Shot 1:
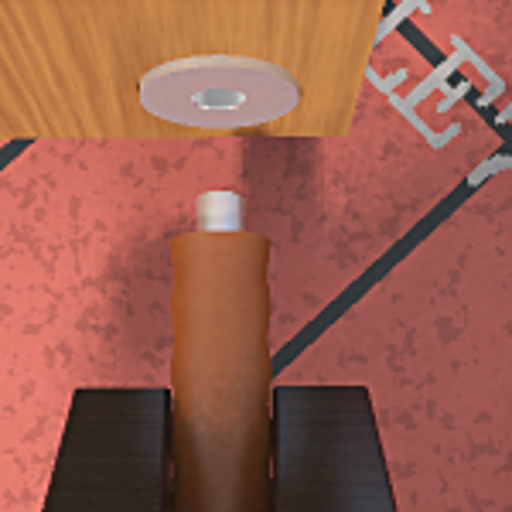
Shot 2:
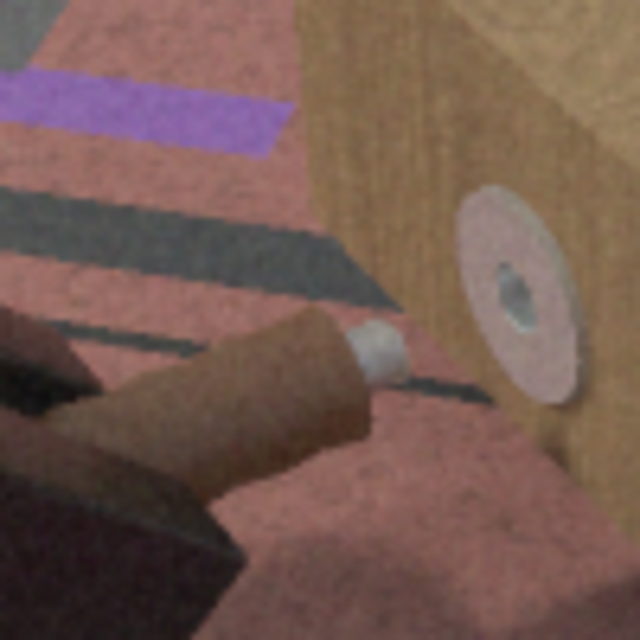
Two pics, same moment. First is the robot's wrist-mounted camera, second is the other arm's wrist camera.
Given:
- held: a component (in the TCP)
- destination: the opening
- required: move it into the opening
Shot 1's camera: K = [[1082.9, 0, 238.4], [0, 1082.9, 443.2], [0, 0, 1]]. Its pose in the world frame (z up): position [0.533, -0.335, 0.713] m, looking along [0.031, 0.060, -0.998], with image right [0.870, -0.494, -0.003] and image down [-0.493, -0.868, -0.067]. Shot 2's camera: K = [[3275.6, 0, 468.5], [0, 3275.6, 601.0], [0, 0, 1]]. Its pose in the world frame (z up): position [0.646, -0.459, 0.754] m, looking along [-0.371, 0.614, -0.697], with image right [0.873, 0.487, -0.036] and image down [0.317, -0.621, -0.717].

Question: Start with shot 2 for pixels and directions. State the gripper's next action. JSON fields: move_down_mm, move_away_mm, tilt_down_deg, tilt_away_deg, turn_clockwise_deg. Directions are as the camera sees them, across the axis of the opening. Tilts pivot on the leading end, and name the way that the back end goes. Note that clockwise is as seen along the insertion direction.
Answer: {"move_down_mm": 0.1, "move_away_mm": 0.1, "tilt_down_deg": 0, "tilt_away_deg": 0, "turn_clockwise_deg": 0}
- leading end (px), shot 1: [219, 197]
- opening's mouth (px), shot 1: [219, 99]
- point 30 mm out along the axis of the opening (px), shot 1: [221, 385]
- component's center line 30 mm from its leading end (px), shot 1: [221, 487]
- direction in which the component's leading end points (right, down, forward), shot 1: [-0.01, -1.00, 0.07]
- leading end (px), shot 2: [392, 349]
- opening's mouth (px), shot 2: [515, 299]
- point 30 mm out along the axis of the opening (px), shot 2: [154, 451]
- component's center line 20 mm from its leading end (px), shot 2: [147, 451]
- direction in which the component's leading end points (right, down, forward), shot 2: [0.85, -0.39, 0.36]
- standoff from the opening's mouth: 0.011 m
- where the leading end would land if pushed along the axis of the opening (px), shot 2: [515, 297]
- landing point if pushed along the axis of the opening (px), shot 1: [219, 98]

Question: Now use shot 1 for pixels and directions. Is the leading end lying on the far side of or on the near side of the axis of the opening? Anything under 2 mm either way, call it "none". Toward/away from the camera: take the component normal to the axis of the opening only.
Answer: none
